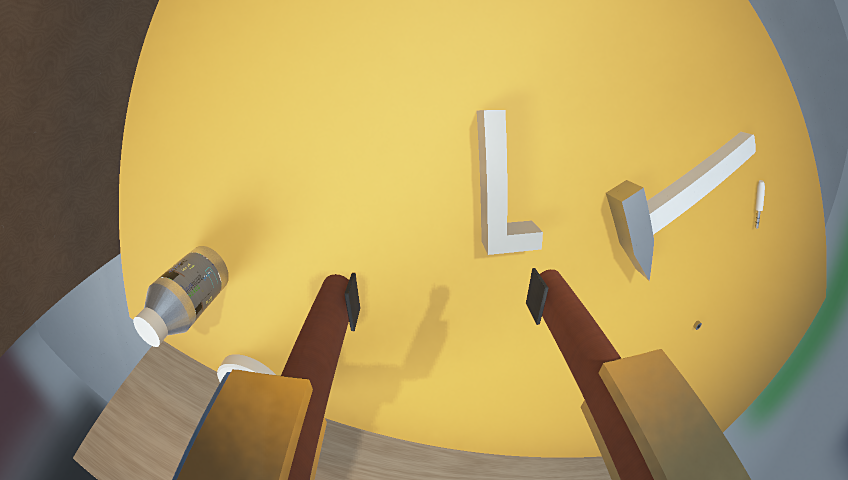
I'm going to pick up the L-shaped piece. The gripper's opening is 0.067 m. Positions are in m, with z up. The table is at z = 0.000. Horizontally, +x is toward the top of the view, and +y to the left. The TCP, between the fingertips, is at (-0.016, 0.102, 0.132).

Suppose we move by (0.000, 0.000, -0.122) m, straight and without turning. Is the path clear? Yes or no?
No

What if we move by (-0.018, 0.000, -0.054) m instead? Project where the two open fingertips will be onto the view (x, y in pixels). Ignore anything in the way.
(376, 264) and (494, 262)

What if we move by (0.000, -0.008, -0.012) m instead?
(381, 274) and (536, 270)
